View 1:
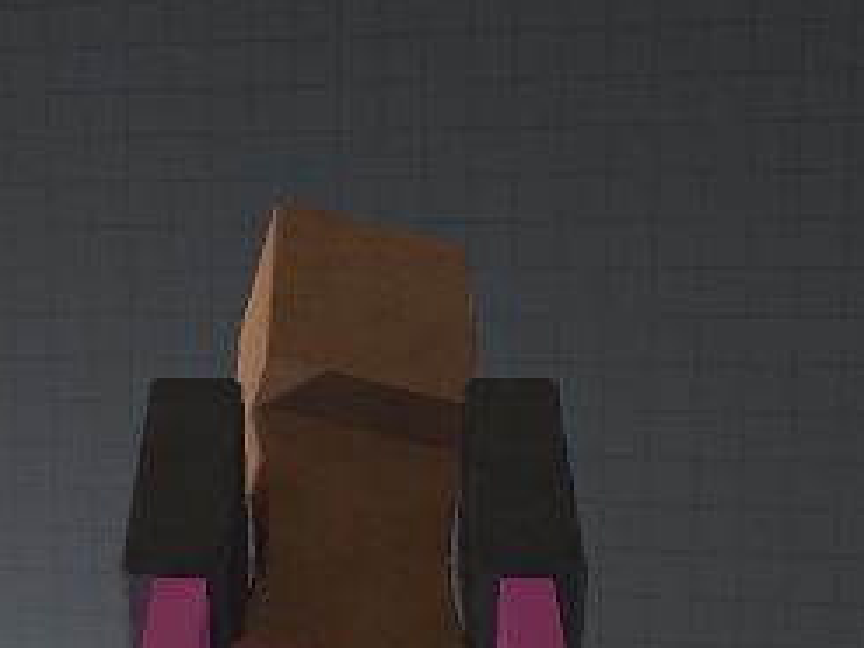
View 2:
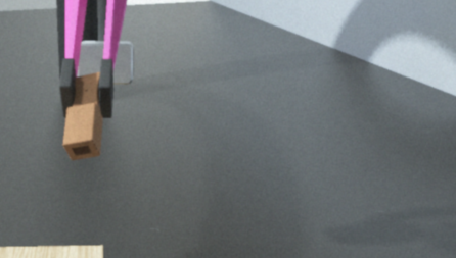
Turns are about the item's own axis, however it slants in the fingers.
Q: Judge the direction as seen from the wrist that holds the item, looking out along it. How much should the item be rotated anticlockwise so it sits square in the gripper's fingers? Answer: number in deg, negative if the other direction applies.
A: 16
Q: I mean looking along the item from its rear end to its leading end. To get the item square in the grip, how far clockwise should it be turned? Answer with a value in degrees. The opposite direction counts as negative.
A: -16
